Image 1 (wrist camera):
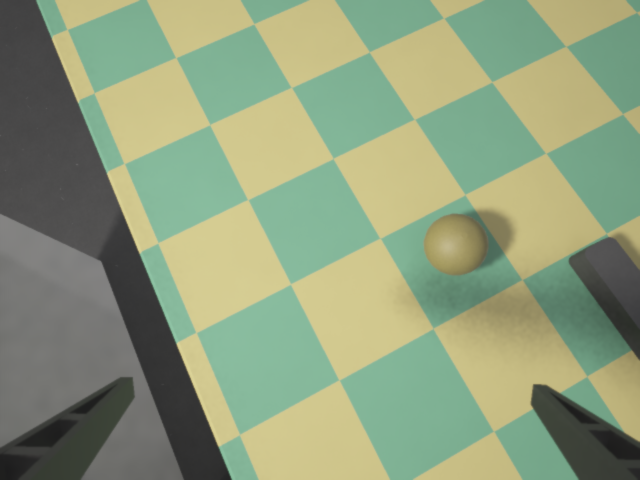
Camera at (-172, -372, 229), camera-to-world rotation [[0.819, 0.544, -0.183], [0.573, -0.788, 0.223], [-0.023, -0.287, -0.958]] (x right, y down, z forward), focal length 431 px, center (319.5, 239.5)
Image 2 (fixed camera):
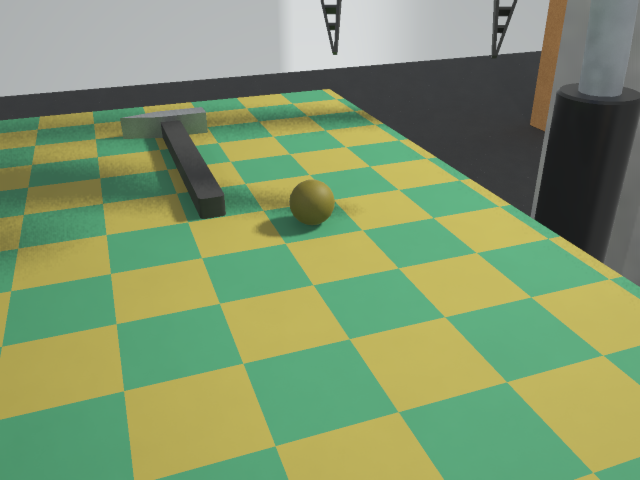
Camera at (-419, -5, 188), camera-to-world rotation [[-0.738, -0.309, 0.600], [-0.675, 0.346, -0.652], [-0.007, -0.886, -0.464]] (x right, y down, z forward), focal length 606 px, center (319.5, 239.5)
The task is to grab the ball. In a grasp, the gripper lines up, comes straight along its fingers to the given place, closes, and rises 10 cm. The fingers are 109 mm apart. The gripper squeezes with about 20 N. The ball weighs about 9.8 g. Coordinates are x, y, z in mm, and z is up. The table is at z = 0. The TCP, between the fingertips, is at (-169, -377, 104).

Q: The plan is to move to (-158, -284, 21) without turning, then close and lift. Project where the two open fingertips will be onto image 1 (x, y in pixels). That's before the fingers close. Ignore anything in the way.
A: (344, 235) and (564, 237)

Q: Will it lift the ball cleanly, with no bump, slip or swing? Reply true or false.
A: true
